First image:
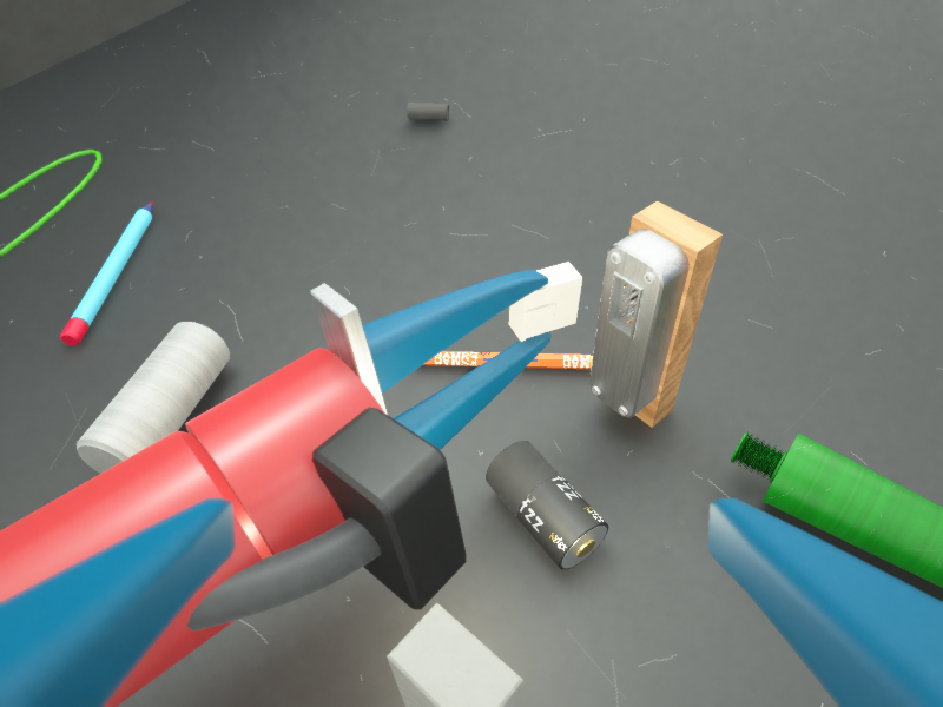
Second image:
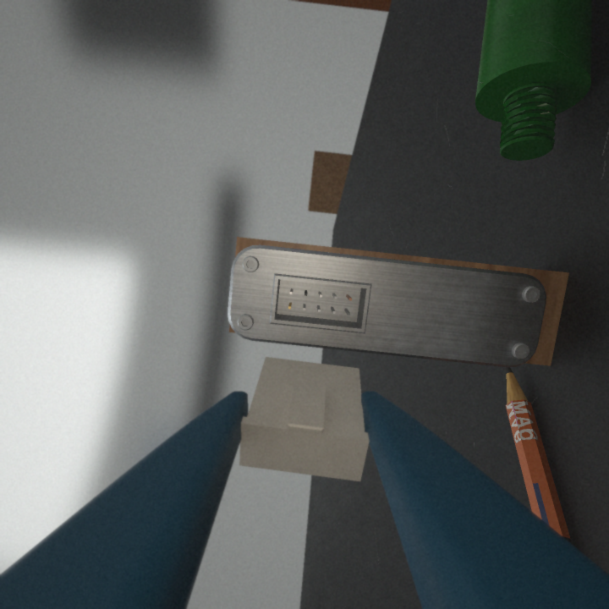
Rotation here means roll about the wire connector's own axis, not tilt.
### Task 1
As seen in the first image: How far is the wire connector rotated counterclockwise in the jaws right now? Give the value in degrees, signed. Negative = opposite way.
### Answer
-6

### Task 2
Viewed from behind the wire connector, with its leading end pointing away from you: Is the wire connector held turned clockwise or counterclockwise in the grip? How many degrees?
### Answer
6° clockwise

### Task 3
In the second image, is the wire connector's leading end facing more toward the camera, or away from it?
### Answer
Away
